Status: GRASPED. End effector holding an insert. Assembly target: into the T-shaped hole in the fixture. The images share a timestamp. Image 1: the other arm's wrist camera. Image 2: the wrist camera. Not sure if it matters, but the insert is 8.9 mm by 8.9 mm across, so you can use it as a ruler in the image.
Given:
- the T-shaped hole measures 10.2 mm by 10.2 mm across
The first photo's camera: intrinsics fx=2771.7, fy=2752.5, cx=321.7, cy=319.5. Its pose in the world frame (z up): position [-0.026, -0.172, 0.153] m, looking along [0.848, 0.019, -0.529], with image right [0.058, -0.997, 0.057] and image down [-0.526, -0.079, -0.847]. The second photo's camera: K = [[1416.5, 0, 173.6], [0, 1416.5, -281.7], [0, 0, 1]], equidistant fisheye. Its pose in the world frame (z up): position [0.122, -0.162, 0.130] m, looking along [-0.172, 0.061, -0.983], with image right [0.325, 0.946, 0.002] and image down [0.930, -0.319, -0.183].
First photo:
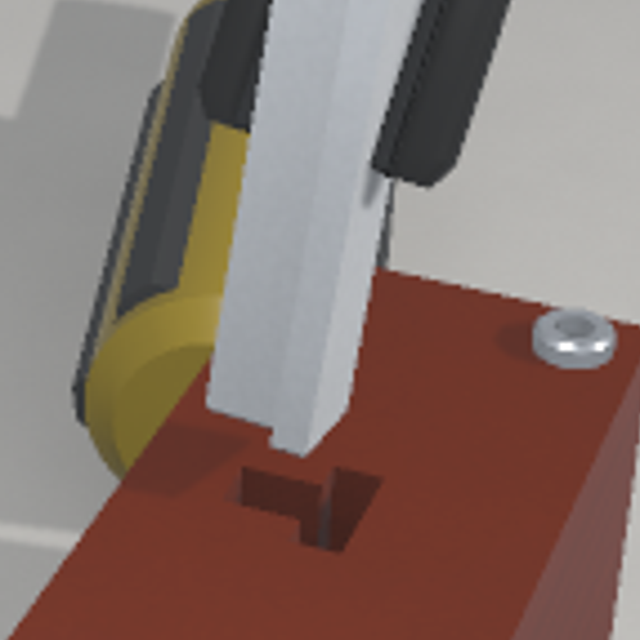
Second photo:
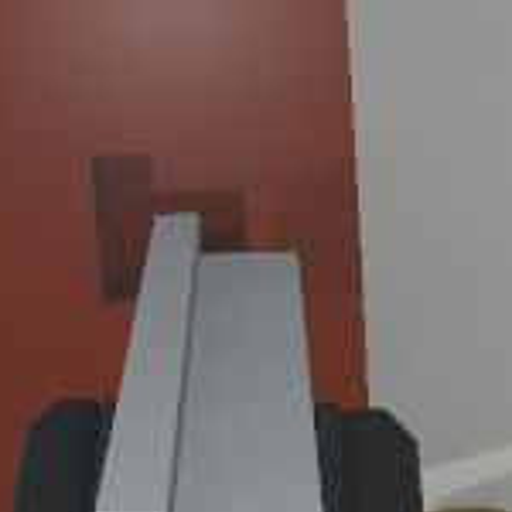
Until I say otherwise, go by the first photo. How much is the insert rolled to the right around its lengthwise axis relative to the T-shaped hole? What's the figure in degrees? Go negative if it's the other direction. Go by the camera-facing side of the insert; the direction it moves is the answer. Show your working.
Across its tip, its midline runs from (213, 401) to (325, 437)
Matched to the T-shaped hole, that would run from (212, 402) to (326, 436)
So it's rolled about 2° to the left
Answer: -2
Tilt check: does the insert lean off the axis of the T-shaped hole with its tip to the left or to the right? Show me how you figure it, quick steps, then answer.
Tip at (269, 419)
30 mm back along its center line: (337, 35)
If it were straight, that would be at (289, 52)
The difference has a component of 46.2 px to the right
At about 14.75 px/mm, that's 46.2 / 14.75 = 3.1 mm
Its rear end leans asin(3.1 / 30) = 6° that way, so its tip points to the left
Answer: Left
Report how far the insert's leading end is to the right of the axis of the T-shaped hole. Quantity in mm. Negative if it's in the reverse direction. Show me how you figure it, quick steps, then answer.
Tip at (269, 419), T-shaped hole at (297, 499)
Gap along the axis ≈ 4.4 mm
Pushed straight in, it lands at (266, 468)
Its miss has a component of 32.6 px to the left
Scale that way ≈ 13.67 px/mm
Offset = 32.6 / 13.67 = 2.4 mm
Answer: -2.4
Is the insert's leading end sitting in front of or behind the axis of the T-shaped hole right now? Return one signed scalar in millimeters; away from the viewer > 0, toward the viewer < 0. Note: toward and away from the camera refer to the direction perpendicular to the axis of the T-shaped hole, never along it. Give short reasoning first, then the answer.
Tip at (269, 419), T-shaped hole at (297, 499)
Gap along the axis ≈ 4.4 mm
Pushed straight in, it lands at (266, 468)
Its miss has a component of 28.9 px away from the viewer
Scale that way ≈ 7.88 px/mm
Offset = 28.9 / 7.88 = 3.7 mm
Answer: 3.7
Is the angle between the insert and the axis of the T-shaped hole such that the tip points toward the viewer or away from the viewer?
Toward
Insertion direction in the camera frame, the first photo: [-0.06, 0.85, 0.53]
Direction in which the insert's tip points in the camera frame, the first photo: [-0.16, 0.90, 0.41]
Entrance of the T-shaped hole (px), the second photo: (172, 226)
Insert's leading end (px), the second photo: (227, 275)
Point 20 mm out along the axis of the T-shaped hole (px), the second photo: (172, 289)
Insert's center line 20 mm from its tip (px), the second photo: (222, 412)
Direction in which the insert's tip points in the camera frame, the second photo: [0.05, 0.03, 1.00]
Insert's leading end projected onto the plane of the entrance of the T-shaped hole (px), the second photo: (224, 262)
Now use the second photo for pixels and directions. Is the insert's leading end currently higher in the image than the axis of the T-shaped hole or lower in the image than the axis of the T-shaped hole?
Lower
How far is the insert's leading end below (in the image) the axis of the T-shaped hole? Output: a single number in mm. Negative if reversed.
2.6
